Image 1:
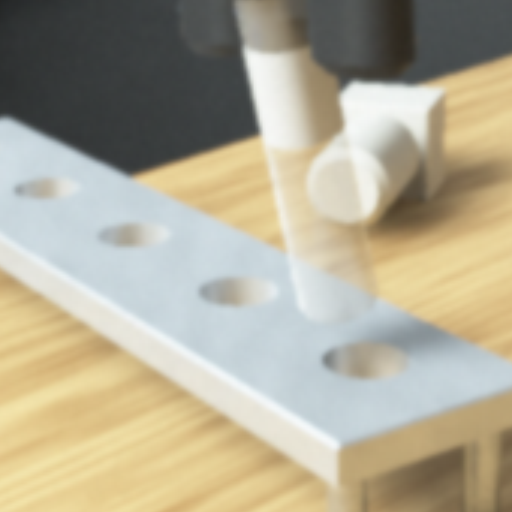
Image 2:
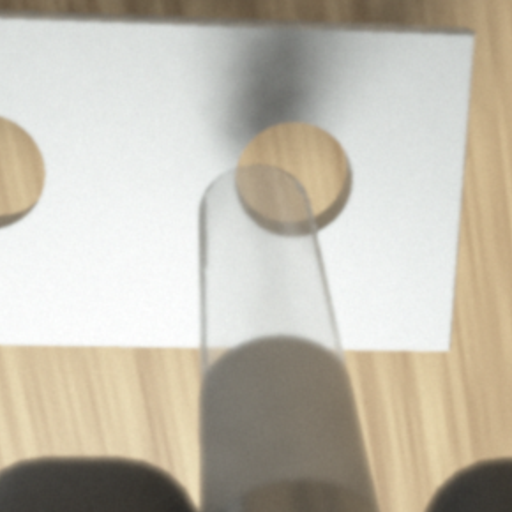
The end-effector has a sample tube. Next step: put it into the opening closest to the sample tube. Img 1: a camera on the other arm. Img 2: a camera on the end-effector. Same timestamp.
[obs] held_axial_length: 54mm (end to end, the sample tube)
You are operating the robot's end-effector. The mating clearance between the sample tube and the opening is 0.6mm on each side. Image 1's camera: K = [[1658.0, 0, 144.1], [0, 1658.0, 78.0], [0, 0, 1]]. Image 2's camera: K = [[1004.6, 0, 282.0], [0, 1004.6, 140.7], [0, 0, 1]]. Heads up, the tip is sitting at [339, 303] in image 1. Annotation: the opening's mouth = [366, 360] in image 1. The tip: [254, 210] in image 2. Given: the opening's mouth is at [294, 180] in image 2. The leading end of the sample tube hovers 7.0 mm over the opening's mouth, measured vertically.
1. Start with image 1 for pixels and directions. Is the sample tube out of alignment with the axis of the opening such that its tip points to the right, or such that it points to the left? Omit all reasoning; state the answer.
Right
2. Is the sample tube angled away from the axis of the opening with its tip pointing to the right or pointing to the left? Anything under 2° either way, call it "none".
Right
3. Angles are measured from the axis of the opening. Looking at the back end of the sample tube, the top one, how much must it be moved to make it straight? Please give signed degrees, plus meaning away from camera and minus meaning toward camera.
+10°
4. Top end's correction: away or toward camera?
away
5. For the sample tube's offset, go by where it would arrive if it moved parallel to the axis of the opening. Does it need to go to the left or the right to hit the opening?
right
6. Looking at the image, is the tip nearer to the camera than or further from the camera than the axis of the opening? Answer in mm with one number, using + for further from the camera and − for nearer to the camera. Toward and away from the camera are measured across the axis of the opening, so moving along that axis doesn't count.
2.5
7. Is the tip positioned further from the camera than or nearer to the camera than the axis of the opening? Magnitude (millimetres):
Further, 2.5 mm
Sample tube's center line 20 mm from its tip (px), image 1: [313, 172]
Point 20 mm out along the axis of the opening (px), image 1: [366, 217]
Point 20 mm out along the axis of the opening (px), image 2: [311, 241]
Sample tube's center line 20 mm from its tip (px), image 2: [269, 342]
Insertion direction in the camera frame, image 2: [-0.06, -0.21, 0.98]
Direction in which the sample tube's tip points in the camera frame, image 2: [-0.08, -0.43, 0.90]
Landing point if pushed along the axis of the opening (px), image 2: [252, 191]
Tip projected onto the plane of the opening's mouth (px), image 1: [340, 352]
